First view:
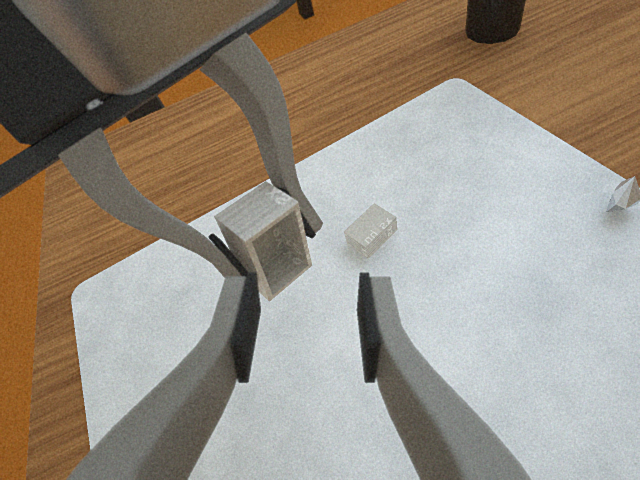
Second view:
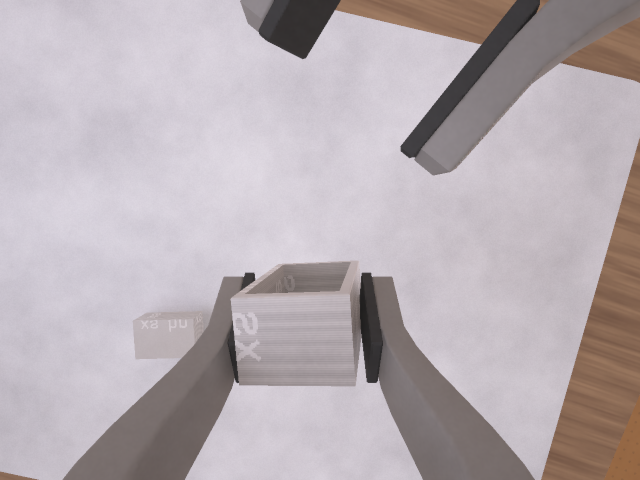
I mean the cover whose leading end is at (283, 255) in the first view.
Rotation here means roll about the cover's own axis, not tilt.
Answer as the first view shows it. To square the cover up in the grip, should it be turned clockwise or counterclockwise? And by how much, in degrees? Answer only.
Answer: 9° counterclockwise

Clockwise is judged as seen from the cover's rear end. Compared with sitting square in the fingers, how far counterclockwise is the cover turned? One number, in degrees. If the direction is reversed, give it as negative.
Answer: +9
